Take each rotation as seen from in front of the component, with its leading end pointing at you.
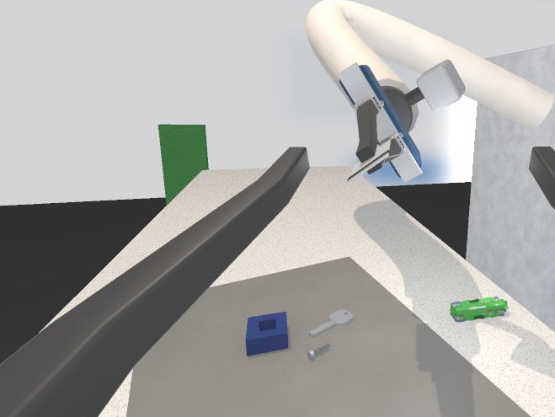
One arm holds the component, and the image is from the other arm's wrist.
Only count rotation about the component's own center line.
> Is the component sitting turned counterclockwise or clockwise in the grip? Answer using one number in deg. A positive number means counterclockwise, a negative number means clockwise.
5

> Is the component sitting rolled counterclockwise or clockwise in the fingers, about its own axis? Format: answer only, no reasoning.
Counterclockwise
